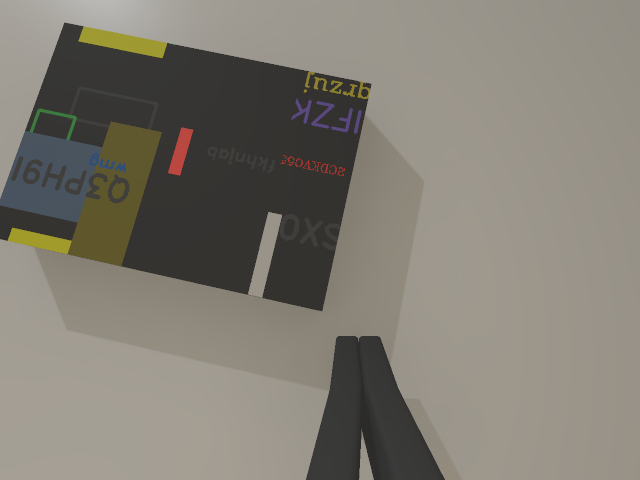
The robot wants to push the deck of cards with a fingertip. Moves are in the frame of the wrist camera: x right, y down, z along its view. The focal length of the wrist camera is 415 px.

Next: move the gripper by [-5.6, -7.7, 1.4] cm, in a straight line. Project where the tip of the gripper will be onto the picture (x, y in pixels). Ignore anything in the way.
[176, 101]

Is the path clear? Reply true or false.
false

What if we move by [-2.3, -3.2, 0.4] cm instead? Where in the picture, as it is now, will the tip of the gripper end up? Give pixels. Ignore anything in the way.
[277, 244]

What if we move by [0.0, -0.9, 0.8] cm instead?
[354, 323]
